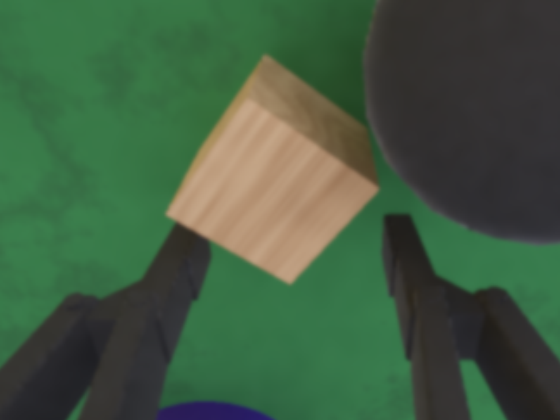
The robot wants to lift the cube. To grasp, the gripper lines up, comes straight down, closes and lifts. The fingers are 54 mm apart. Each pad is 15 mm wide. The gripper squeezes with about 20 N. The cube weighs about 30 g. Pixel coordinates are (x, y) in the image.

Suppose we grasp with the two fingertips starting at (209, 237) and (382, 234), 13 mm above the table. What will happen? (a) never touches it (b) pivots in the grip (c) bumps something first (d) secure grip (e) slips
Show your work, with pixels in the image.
Way in: clear.
The fingers overlap it by 24 mm from their tips.
They meet a corner or a slope.
That's too steep for friction to hold.
Answer: e
